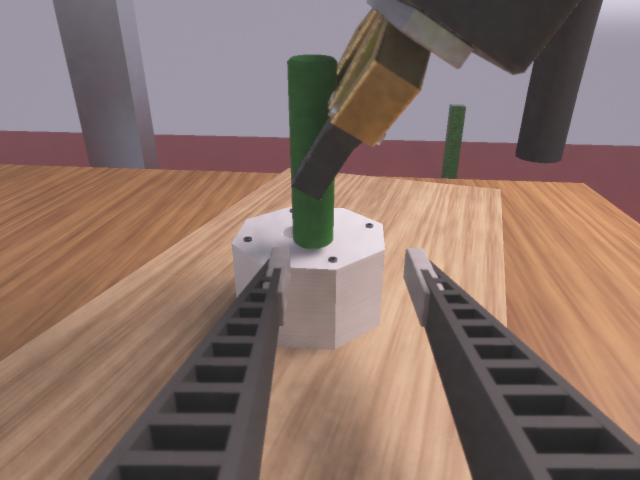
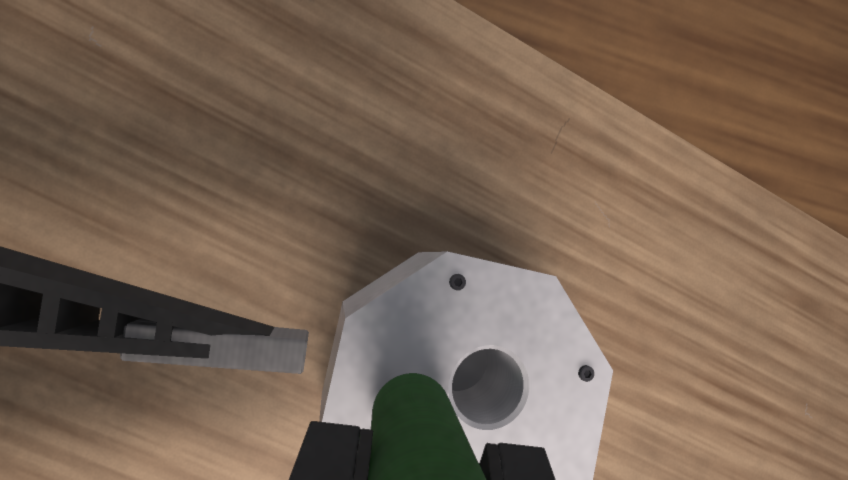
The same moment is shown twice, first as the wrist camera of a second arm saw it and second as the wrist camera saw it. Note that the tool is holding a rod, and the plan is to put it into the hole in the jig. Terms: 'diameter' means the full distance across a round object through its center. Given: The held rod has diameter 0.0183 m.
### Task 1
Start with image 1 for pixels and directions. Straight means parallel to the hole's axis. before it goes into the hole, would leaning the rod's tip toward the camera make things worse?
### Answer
no

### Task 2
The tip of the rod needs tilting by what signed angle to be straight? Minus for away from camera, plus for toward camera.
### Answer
+6°

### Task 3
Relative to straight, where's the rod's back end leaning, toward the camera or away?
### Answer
It's leaning toward the camera.

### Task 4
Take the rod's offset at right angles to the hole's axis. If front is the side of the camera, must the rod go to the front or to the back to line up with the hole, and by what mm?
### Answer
To the back, 19.8 mm.

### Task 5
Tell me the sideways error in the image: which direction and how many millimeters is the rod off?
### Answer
Right, 5.3 mm

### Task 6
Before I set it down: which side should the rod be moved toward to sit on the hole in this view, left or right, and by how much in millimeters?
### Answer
Left, 5.3 millimeters

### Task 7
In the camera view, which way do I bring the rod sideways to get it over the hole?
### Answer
To the left
